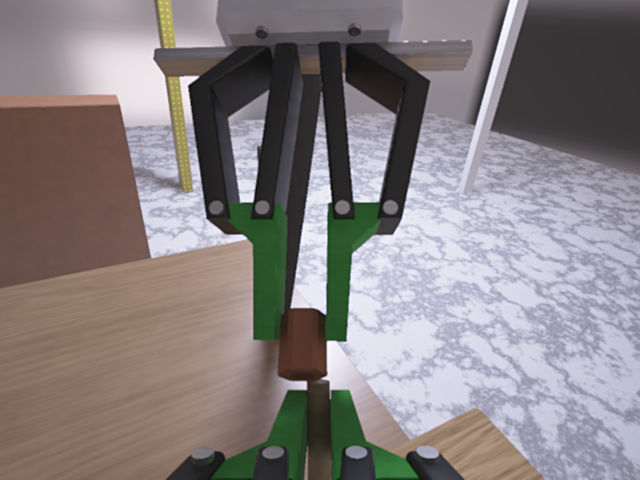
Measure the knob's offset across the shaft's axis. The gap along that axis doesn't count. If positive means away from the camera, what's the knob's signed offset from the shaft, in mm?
-6.5 mm

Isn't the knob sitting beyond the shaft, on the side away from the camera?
No

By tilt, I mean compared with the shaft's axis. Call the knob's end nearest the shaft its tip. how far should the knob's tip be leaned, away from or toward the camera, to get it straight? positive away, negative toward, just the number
+26°

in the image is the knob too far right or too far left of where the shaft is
too far left

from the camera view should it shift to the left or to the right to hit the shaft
to the right
